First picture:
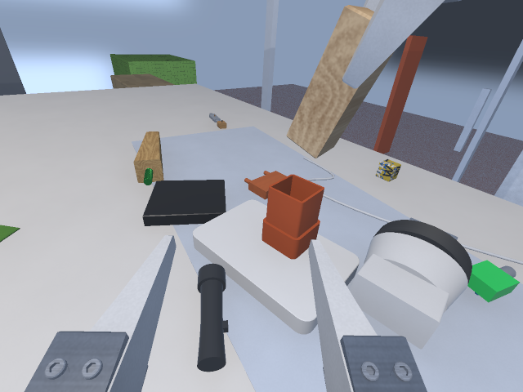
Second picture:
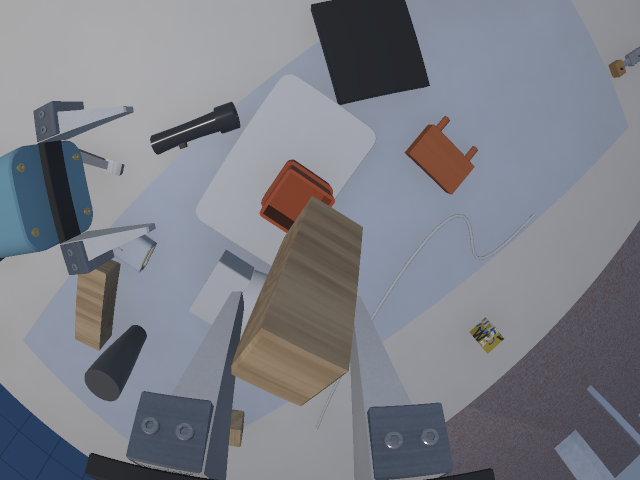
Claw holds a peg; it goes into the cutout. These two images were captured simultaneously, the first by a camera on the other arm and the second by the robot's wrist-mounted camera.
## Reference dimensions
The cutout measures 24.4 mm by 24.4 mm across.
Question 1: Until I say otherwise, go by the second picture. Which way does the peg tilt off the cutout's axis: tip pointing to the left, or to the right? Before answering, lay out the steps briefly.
Tip at (322, 231)
50 mm back along its center line: (299, 317)
If it were straight, that would be at (336, 278)
The difference has a component of 36.8 px to the left
At about 3.48 px/mm, that's 36.8 / 3.48 = 10.6 mm
Its back end leans asin(10.6 / 50) = 12° that way, so its tip points to the right
Answer: right
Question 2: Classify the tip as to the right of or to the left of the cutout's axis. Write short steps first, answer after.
Tip at (322, 231), cutout at (297, 206)
Gap along the axis ≈ 27.7 mm
Pushed straight in, it lands at (318, 216)
Its miss has a component of 21.3 px to the right
Scale that way ≈ 2.05 px/mm
Offset = 21.3 / 2.05 = 10.4 mm
Answer: right
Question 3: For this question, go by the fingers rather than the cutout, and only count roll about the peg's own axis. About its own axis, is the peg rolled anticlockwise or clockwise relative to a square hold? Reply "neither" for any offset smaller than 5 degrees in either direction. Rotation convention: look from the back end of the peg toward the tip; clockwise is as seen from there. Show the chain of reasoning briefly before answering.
Across its tip, its midline runs from (300, 217) to (344, 244)
Square in the fingers, that would run from (297, 227) to (348, 234)
So it's rolled about 28° clockwise
Answer: clockwise
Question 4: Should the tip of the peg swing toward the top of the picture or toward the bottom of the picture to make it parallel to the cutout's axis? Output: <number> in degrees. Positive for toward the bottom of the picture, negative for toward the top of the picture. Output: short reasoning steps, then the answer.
Tip at (322, 231)
50 mm back along its center line: (299, 317)
If it were straight, that would be at (336, 278)
The difference has a component of 42.4 px toward the bottom of the picture
At about 3.1 px/mm, that's 42.4 / 3.1 = 13.7 mm
Its back end leans asin(13.7 / 50) = 16° that way, so its tip points toward the top of the picture
Answer: 16
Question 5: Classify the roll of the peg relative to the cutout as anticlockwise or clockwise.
anticlockwise
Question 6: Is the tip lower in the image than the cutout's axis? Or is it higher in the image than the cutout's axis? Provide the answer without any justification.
lower
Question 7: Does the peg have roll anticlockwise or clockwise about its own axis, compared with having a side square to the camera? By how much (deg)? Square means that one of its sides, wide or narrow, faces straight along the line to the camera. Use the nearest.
18 degrees clockwise
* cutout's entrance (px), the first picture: (296, 187)
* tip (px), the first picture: (310, 142)
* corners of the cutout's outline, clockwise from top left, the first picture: (271, 186), (292, 175), (322, 187), (301, 201)
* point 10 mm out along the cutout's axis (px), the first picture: (298, 173)
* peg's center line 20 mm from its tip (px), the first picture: (324, 115)
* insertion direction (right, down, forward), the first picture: [-0.06, 0.85, 0.53]
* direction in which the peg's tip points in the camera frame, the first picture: [-0.30, 0.65, 0.70]
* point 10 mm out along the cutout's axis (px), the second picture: (297, 211)
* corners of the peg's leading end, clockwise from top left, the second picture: (313, 197), (359, 226), (330, 260), (288, 235)
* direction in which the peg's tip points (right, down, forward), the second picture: [0.15, -0.54, 0.83]
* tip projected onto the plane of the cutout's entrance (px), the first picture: (303, 180)
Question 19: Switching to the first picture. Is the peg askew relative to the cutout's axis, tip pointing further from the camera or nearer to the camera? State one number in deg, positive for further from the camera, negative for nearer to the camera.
11
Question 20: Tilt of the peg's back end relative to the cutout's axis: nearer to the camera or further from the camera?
nearer
